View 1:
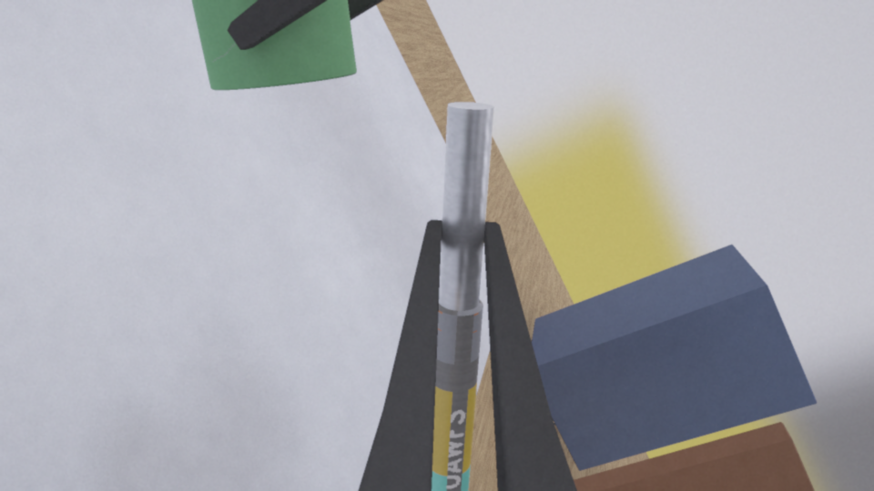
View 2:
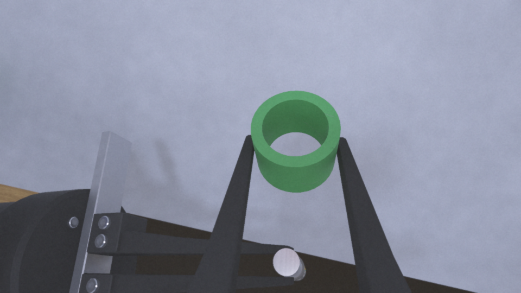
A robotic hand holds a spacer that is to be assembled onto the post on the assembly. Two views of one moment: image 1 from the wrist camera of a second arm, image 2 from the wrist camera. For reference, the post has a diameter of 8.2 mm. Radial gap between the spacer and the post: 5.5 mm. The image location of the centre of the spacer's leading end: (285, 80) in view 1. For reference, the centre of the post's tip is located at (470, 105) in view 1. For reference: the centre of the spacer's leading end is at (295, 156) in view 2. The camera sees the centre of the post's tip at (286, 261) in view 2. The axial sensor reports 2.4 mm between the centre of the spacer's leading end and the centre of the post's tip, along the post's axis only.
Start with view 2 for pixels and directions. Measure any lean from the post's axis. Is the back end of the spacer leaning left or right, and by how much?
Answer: Right, 1.8°
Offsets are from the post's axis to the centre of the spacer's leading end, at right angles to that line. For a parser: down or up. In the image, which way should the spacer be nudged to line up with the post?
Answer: down
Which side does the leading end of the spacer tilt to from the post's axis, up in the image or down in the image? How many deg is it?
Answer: 7.8 degrees down
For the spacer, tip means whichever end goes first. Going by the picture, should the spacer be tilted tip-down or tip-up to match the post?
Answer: tip-up
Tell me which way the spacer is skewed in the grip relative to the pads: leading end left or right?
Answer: right
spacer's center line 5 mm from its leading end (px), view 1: (280, 52)
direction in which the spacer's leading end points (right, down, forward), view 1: [0.09, 0.94, 0.34]
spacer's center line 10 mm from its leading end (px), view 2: (295, 142)
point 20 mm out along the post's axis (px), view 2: (281, 257)
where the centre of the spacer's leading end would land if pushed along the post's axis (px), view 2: (295, 159)
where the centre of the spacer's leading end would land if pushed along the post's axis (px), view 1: (286, 94)
